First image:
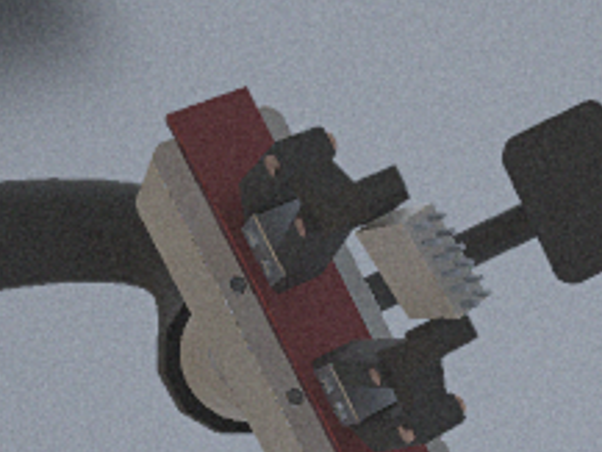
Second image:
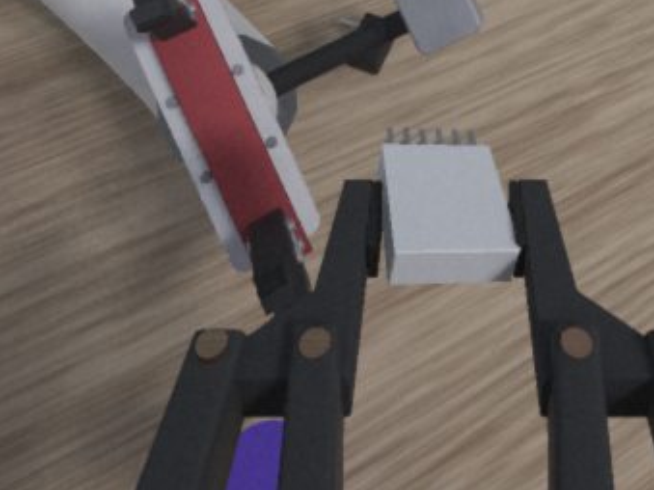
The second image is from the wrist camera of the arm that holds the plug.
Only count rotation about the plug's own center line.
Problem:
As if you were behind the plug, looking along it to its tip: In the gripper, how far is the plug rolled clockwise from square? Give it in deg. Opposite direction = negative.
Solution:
9.9
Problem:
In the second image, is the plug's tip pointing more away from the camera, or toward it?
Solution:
away
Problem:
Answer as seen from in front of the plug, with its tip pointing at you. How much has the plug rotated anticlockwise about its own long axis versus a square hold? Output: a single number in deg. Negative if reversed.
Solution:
9.9
